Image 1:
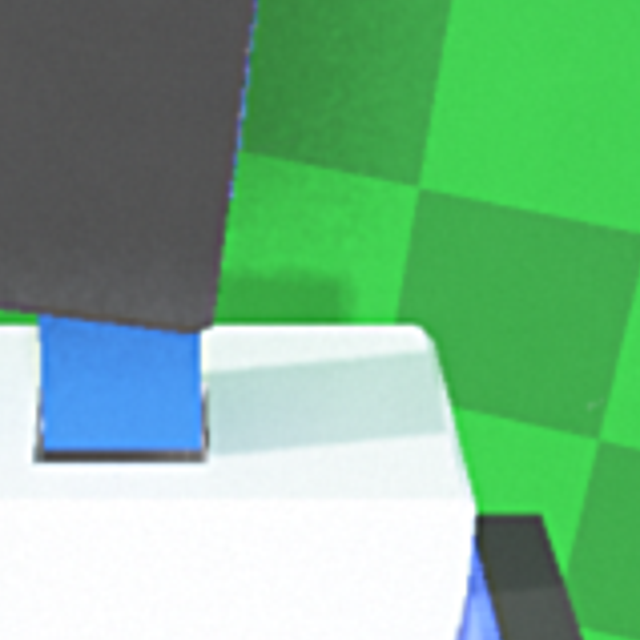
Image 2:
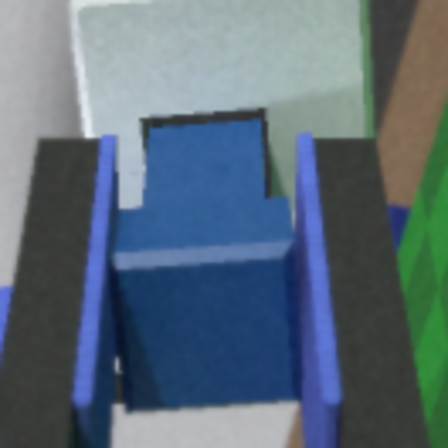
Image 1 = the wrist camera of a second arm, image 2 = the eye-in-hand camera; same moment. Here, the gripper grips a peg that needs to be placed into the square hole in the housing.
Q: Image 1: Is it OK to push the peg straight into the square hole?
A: Yes. It's lined up and straight, so slide it straight in.

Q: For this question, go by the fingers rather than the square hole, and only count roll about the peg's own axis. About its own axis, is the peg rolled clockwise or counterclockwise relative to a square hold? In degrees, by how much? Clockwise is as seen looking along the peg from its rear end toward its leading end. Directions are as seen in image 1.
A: counterclockwise, 5°

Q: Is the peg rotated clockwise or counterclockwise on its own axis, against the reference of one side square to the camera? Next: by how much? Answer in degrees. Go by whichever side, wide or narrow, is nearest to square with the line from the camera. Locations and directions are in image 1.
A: clockwise, 1°
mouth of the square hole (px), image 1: (121, 422)
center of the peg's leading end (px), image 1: (123, 412)
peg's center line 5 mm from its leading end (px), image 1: (122, 350)
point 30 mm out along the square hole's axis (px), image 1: (117, 15)
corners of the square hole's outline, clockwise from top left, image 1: (39, 382), (206, 382), (209, 465), (30, 465)
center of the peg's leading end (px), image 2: (209, 174)
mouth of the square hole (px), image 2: (208, 170)
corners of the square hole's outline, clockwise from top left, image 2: (139, 117), (266, 108), (275, 221), (152, 230)
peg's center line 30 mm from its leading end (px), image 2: (207, 316)
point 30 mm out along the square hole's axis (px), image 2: (205, 312)
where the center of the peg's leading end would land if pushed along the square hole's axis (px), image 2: (209, 171)
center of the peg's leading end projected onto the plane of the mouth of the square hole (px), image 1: (123, 421)
